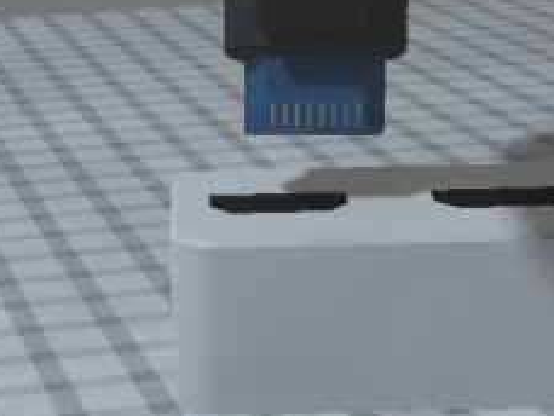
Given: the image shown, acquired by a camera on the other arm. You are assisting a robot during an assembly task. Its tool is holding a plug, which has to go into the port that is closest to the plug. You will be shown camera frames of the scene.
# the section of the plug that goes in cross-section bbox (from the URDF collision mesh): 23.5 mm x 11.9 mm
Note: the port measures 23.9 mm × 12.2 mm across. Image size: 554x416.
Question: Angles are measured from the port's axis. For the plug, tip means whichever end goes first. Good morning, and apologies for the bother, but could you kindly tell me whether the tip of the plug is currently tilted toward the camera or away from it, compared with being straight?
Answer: Toward

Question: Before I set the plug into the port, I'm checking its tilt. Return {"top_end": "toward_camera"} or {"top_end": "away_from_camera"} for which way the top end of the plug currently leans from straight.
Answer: {"top_end": "away_from_camera"}

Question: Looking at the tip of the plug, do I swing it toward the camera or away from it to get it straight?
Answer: Away

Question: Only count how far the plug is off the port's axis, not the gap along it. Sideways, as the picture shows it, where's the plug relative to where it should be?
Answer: Too far right
